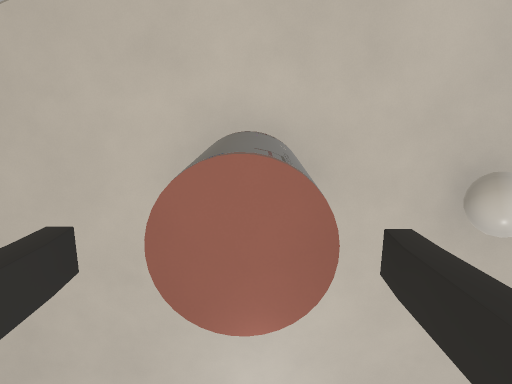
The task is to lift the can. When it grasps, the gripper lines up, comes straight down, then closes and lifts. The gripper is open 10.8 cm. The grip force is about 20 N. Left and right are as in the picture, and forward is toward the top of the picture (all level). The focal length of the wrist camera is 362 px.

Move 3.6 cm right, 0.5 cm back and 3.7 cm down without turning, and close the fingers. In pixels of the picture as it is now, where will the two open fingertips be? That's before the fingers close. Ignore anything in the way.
(194, 229) and (432, 230)

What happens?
A finger hits the can on the way in.
